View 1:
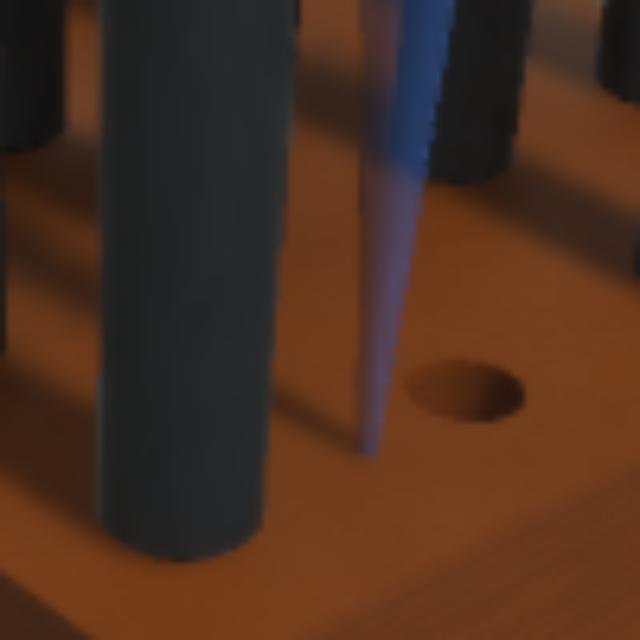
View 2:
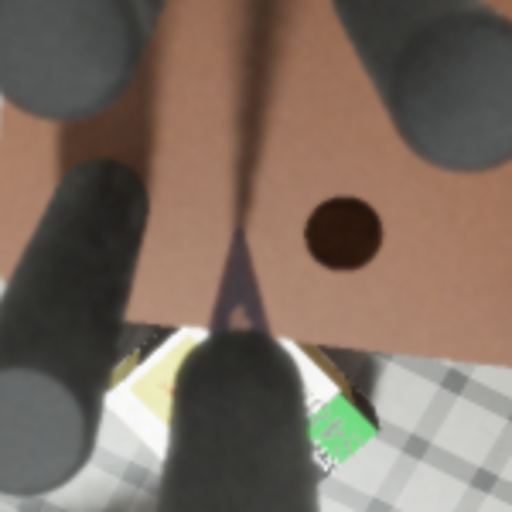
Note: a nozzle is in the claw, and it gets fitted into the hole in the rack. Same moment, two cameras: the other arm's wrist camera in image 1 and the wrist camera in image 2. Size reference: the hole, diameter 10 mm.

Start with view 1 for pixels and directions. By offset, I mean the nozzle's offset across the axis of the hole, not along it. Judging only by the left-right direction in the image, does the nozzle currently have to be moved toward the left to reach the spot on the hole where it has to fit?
No
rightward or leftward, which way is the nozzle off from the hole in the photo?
leftward
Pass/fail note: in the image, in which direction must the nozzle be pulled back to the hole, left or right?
Right
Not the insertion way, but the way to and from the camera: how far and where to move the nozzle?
11 mm farther from the camera
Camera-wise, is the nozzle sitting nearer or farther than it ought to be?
nearer
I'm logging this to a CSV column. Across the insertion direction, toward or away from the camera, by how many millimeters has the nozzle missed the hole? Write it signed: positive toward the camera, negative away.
11
